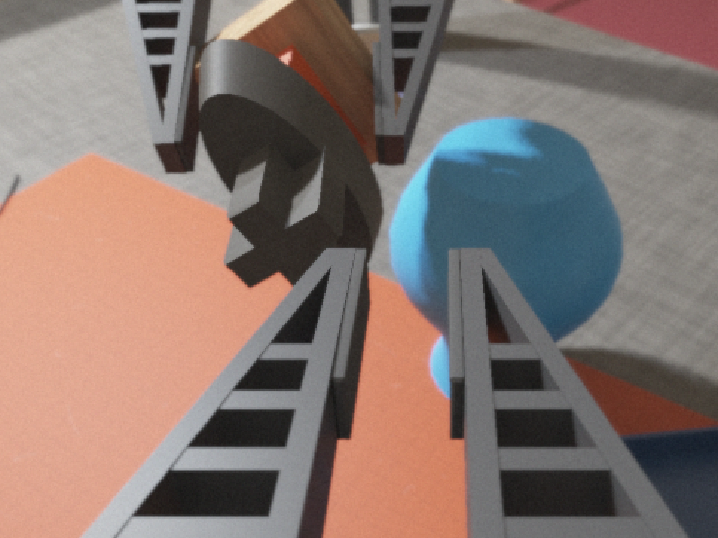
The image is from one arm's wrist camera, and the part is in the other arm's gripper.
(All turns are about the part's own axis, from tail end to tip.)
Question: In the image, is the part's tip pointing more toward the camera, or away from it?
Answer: toward
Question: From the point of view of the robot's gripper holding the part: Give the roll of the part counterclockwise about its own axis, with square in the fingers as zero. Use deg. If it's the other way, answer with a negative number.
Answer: -31
